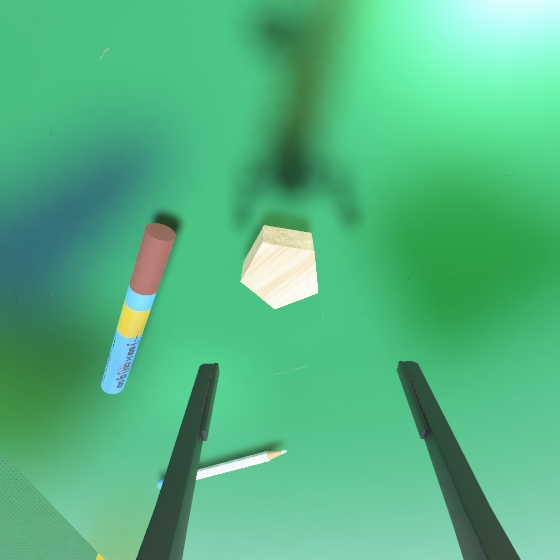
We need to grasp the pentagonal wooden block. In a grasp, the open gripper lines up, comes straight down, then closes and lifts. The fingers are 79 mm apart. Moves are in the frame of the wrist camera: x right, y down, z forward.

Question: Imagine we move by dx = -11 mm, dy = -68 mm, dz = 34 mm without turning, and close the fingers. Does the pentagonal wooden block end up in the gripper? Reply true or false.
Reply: false
